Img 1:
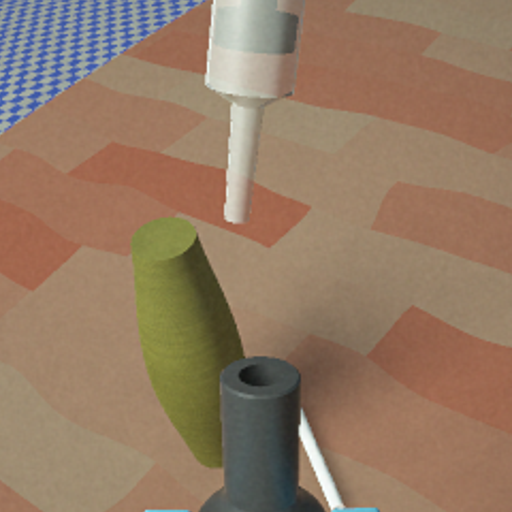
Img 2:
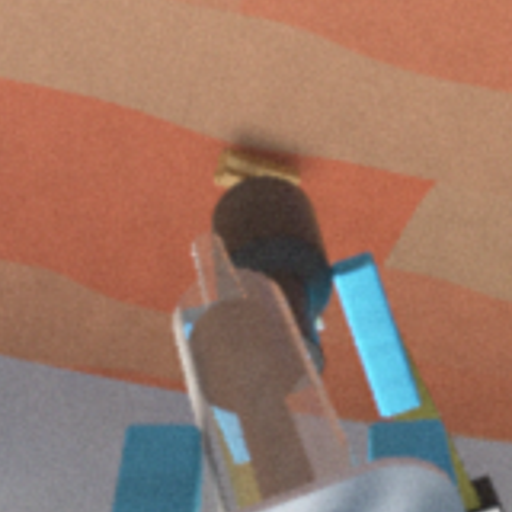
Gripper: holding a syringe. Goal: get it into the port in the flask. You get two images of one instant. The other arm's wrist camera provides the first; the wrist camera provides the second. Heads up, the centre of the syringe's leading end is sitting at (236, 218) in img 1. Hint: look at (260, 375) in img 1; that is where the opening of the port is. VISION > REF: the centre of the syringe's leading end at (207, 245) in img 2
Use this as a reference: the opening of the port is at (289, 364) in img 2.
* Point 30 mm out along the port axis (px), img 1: (259, 184)
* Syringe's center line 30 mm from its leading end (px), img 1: (253, 55)
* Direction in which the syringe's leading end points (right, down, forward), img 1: [-0.11, 0.91, 0.39]
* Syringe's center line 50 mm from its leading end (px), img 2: (265, 420)
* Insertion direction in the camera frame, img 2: [-0.13, -0.24, 0.96]
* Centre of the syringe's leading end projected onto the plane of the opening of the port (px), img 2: (204, 210)
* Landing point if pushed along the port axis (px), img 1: (238, 285)
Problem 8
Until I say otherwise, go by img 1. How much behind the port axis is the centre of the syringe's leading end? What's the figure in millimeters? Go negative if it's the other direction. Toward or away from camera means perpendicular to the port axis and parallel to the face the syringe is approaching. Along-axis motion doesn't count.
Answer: 33.0
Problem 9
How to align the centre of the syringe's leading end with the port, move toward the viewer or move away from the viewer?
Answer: Toward
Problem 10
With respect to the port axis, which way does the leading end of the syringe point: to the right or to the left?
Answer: Left
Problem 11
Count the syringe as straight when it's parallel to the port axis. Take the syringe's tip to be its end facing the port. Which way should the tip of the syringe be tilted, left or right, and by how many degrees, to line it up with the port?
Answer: Right, 6 degrees
